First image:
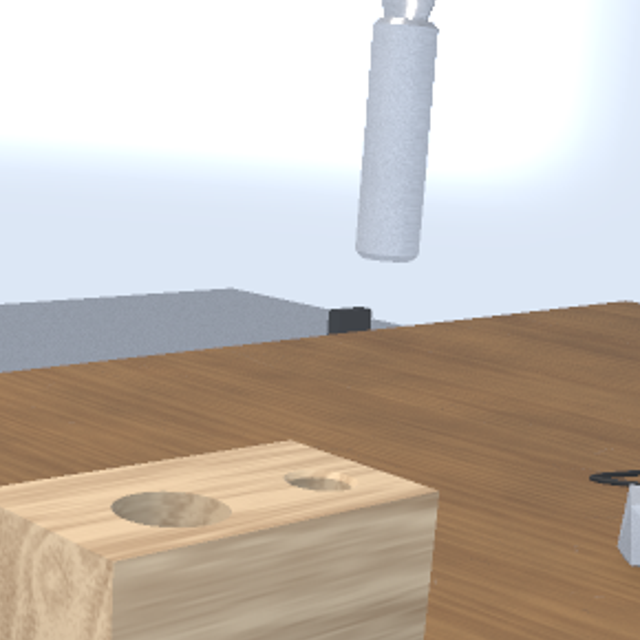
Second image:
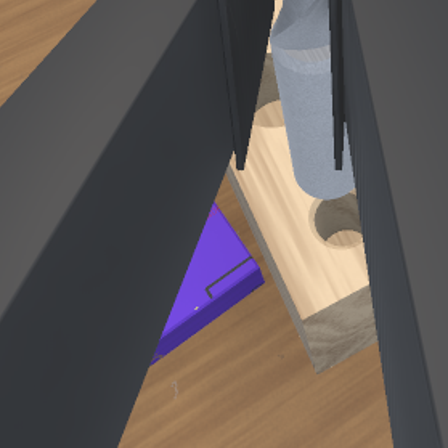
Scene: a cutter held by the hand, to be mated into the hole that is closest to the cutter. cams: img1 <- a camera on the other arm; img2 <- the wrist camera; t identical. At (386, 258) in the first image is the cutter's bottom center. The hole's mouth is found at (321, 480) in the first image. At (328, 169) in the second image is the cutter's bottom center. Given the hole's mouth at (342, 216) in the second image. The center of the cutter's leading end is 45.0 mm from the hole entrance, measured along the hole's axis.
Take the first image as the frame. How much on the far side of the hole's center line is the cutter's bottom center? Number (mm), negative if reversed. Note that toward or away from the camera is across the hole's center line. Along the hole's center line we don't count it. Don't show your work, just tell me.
3.0

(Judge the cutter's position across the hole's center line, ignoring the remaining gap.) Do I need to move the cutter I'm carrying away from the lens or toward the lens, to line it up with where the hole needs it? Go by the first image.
I need to move it toward the lens.

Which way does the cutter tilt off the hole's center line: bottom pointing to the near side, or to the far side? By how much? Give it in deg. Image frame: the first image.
1° to the near side

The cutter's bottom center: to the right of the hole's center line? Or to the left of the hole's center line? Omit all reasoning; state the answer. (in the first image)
right

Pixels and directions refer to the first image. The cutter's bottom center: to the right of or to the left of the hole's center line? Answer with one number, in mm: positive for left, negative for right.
-9.3
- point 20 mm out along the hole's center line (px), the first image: (328, 383)
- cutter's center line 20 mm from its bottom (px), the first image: (395, 152)
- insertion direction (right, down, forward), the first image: [-0.09, 0.95, 0.30]
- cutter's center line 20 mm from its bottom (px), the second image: (322, 115)
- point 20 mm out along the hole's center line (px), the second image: (337, 178)
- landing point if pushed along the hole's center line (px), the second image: (340, 259)
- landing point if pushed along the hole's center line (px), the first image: (366, 480)
